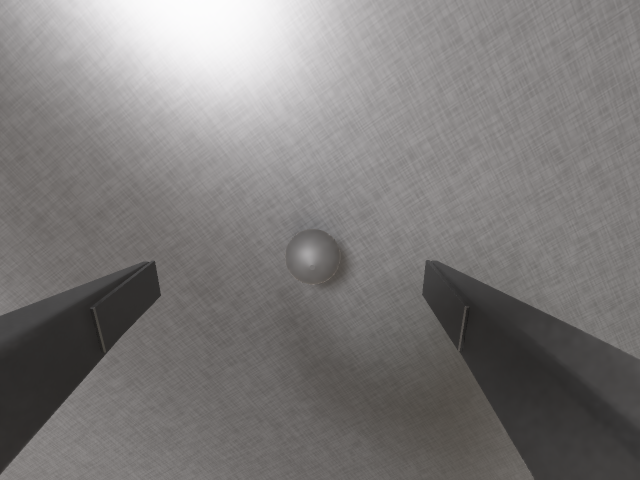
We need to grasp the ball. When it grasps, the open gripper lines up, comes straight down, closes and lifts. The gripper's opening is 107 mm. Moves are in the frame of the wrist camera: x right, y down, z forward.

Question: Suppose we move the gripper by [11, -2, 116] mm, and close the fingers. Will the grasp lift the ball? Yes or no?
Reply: Yes

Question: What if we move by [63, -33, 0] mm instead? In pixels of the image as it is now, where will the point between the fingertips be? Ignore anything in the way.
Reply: [447, 195]

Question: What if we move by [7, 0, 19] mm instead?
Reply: [309, 273]
